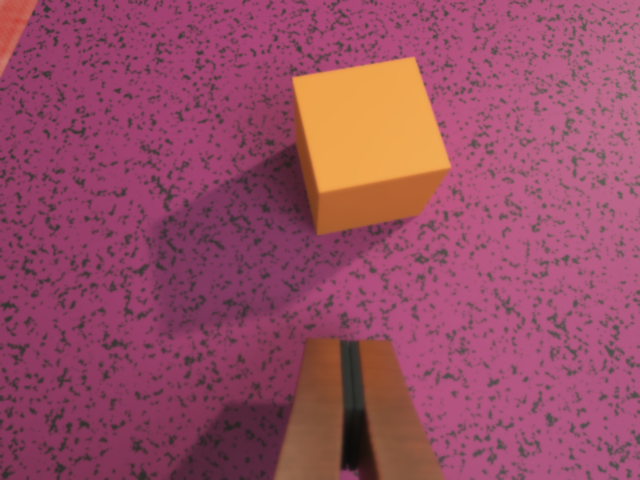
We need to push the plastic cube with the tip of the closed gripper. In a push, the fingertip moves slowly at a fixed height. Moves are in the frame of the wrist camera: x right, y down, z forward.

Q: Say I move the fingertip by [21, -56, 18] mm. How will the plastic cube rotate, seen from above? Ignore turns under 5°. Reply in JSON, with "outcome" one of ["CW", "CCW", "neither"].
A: {"outcome": "CCW"}

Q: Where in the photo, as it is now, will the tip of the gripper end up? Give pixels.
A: [415, 157]
